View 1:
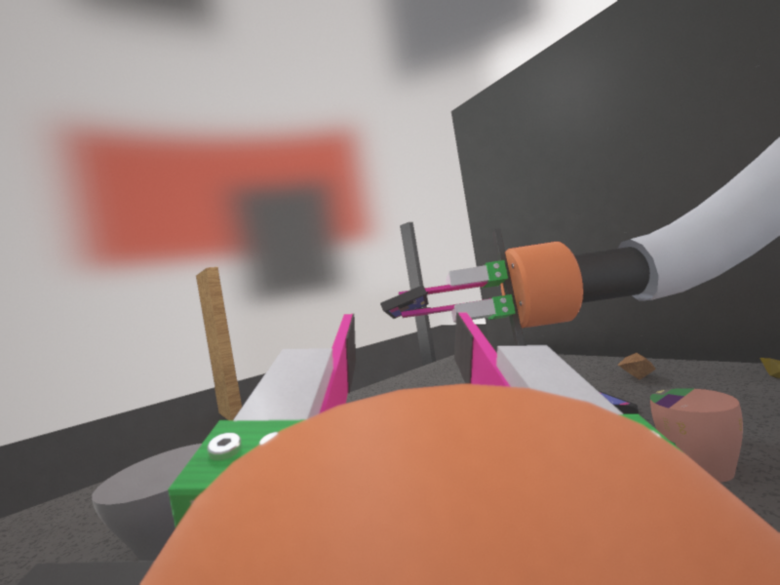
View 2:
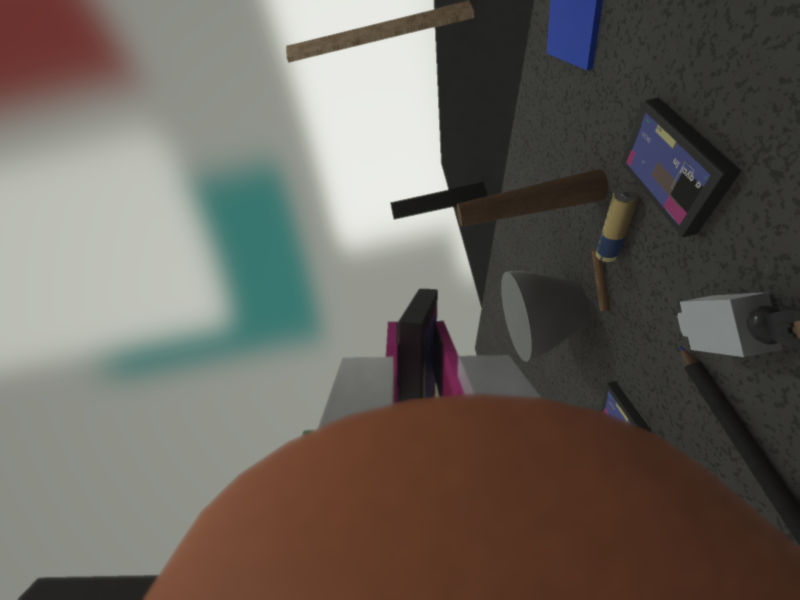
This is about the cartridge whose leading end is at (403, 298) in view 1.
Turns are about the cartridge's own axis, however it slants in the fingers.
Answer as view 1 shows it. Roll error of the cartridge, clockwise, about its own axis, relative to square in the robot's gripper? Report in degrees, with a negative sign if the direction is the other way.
-14.0
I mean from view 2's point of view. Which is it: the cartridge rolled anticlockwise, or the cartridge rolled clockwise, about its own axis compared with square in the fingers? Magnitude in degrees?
14.0° clockwise
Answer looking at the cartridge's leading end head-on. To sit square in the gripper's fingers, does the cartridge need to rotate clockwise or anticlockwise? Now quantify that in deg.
14.0° clockwise
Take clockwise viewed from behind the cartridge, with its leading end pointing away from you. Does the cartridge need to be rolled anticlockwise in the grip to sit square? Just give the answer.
yes
